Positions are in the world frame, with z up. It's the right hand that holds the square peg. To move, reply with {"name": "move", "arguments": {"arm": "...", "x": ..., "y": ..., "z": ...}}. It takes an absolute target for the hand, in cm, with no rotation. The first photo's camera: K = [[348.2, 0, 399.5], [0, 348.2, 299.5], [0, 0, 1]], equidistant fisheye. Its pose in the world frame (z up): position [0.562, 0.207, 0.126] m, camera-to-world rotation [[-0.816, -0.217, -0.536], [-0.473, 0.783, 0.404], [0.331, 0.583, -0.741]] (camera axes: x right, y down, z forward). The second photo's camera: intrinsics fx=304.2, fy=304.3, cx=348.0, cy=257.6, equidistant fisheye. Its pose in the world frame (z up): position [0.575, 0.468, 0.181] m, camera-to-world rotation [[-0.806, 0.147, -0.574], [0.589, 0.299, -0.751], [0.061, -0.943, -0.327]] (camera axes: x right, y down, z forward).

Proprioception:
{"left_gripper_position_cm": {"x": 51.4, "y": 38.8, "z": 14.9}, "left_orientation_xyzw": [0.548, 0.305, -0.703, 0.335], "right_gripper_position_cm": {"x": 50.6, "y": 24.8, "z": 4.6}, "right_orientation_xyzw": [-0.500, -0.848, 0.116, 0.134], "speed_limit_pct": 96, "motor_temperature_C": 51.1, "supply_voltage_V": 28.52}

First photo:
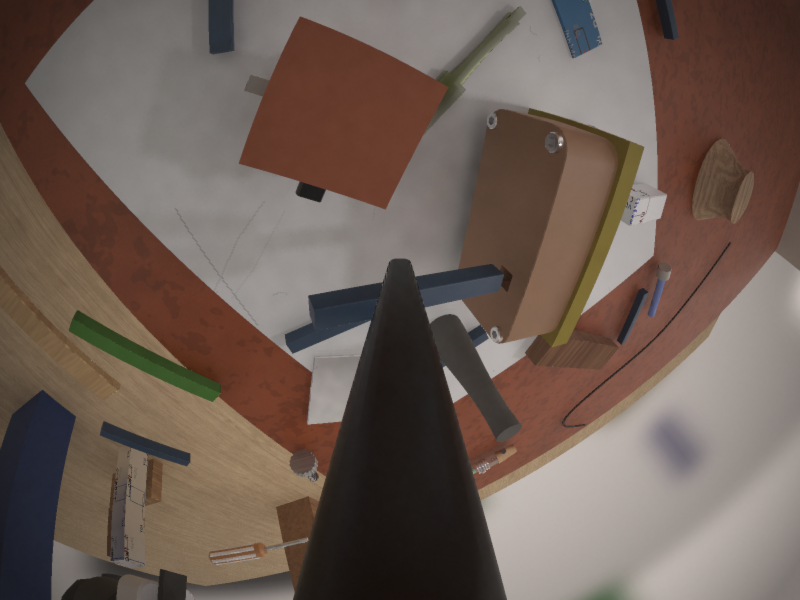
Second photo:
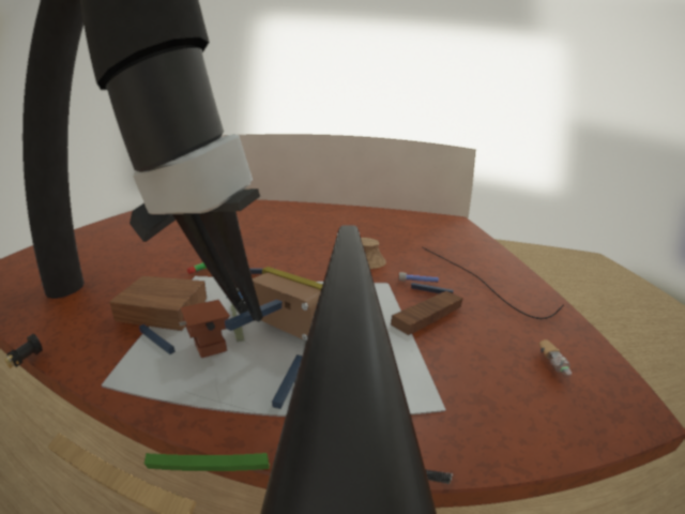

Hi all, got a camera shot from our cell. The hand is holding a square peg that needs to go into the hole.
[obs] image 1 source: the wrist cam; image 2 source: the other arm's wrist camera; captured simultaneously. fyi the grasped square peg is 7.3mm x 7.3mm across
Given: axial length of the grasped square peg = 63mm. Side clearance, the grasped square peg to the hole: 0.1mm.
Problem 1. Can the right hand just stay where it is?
{"name": "move", "arguments": {"arm": "right", "x": 50.6, "y": 24.8, "z": 4.6}}
